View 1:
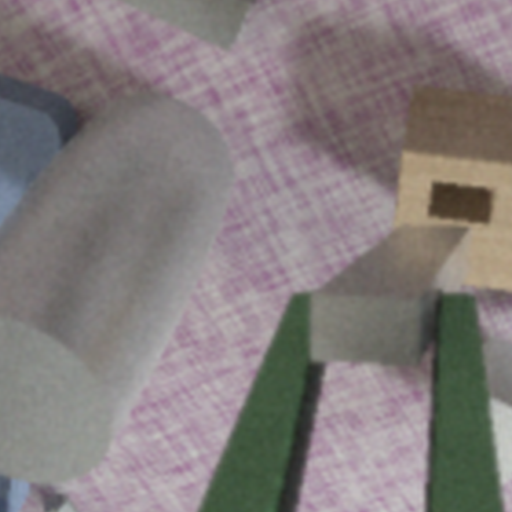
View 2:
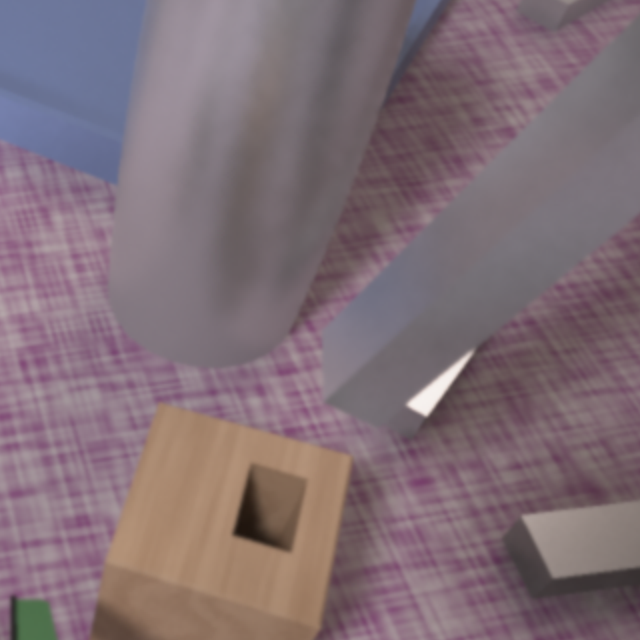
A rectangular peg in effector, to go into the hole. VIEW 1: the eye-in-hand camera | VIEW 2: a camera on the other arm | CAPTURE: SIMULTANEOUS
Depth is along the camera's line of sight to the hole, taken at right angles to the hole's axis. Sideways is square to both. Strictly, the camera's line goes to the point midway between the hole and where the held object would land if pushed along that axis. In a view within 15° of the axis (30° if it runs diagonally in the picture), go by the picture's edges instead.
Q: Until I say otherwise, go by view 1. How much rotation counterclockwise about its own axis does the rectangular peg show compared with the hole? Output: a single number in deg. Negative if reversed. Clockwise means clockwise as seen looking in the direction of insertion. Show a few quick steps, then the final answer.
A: Across its tip, its midline runs from [401, 245] to [470, 248]
Matched to the hole, that would run from [401, 240] to [470, 252]
So it's rolled about 8° counterclockwise
Answer: 8
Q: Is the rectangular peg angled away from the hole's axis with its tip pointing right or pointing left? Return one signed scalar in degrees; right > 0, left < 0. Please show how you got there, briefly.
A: Tip at [435, 246]
50 mm back along its center line: [387, 304]
If it were straight, that would be at [423, 435]
The difference has a component of 40.3 px left
At about 7.85 px/mm, that's 40.3 / 7.85 = 5.1 mm
Its rear end leans asin(5.1 / 50) = 6° that way, so its tip points right
Answer: 6
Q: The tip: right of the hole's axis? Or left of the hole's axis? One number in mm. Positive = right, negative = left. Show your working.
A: Tip at [435, 246], hole at [461, 202]
Gap along the axis ≈ 23.1 mm
Pushed straight in, it lands at [440, 187]
Its miss has a component of 22.3 px left
Scale that way ≈ 5.17 px/mm
Offset = 22.3 / 5.17 = 4.3 mm
Answer: -4.3
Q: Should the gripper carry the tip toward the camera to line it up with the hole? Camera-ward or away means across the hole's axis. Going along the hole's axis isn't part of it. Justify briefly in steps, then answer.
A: View 1: tip at [435, 246], hole at [461, 202]
View 2: tip at [349, 378], hole at [270, 506]
Let g be the gap along the axis, d the offset away from view 1's camera, and s the offset to the right in view 1
s ≈ -4.3 mm
In view 1 it looks 7.7 mm out along the axis: 0.46 g + 0.89 d + 0.02 s = 7.7
In view 2 it looks 17.4 mm out along the axis: 0.58 g - 0.19 d - 0.79 s = 17.4
Solving: g = 23.1 mm, d = -3.2 mm
Answer: no
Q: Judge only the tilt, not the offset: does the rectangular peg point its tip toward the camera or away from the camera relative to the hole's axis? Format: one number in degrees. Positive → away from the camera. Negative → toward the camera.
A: 21
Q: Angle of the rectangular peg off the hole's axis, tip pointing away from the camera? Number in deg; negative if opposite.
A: 21
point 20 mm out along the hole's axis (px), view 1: [460, 254]
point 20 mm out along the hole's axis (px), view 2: [311, 417]
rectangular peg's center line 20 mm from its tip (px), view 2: [478, 260]
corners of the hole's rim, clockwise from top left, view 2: [250, 462], [308, 478], [291, 553], [231, 535]
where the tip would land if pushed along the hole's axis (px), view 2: [297, 486]
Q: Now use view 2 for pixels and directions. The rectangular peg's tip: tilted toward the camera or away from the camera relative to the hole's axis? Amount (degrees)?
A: 11° toward
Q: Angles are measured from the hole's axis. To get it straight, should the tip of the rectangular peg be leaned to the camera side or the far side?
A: Lean it 11° to the far side.
